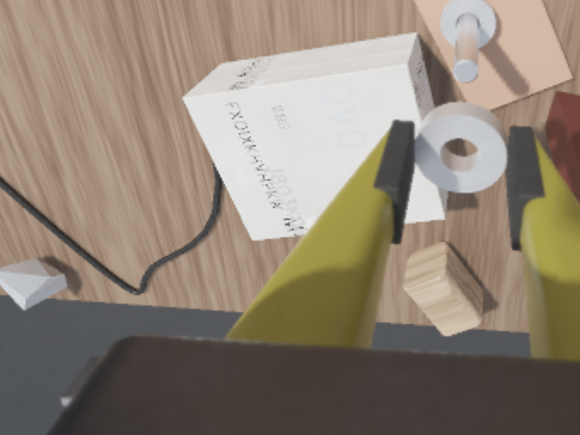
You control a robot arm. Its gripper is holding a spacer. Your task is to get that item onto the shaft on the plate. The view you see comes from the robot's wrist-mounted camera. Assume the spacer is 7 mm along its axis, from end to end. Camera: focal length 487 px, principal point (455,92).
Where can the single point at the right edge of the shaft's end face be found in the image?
(476,72)

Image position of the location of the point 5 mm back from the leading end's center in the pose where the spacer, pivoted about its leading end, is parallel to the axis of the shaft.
(462,151)

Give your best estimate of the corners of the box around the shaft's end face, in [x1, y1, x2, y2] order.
[454, 62, 476, 82]

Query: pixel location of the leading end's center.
(462,140)

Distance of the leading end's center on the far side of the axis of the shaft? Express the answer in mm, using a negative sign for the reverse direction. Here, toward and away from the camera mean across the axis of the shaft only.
+0.7

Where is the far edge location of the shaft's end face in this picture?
(465,82)

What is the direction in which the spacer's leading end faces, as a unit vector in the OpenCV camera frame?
[0.12, -0.46, 0.88]

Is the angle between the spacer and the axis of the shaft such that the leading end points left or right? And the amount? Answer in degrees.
Right, 5°

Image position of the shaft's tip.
(465,72)

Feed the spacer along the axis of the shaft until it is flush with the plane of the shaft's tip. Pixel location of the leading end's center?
(465,74)

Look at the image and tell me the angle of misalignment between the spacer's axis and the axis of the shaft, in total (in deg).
5°
